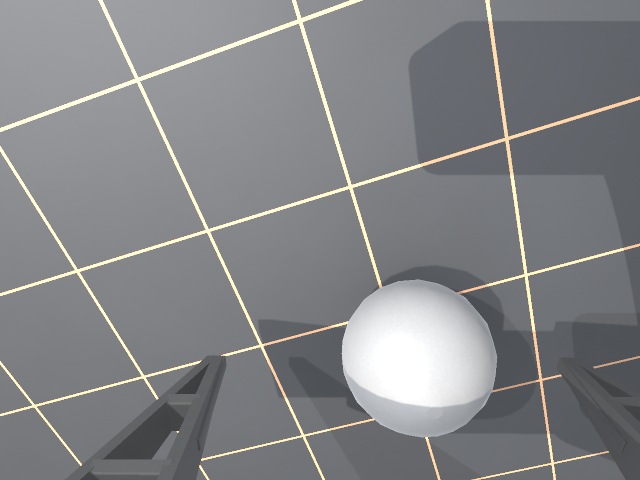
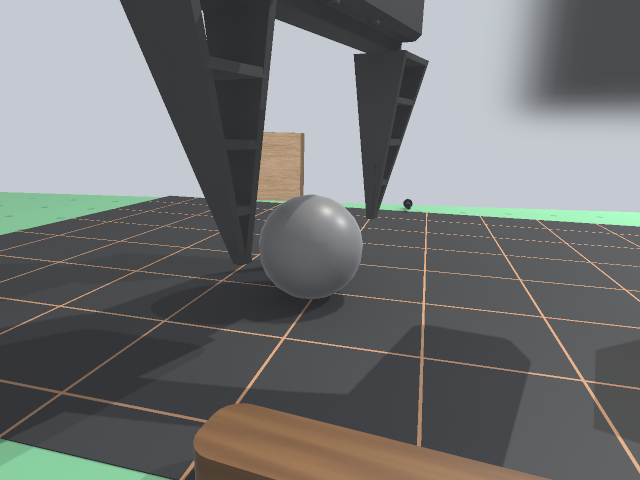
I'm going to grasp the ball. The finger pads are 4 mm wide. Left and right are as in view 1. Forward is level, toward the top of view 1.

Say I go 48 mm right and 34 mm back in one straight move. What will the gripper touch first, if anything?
Nothing
